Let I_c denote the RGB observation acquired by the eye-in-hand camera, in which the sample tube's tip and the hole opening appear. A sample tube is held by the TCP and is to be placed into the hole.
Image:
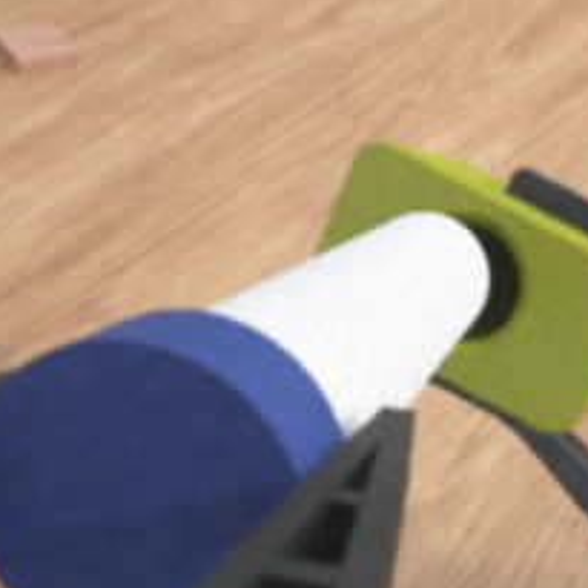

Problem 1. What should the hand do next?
Tilt the sample tube's tail end 5.7° left and 6.3° toward the top of the picture, pivoting on its tip. Move the sample tube 0.20 cm toward the bottom of the picture. Then push it straight in.
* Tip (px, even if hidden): (426, 276)
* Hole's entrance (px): (461, 283)
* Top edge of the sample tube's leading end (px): (424, 219)
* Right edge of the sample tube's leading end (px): (481, 276)
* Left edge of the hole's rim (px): (404, 283)
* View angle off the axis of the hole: 14.7°
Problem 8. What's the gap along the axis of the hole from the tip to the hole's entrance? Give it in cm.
Unclear from nearly end-on: roughly 0.50 to 2.80 cm. A side view would settle it.
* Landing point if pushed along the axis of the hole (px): (460, 272)
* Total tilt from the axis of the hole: 8.5°
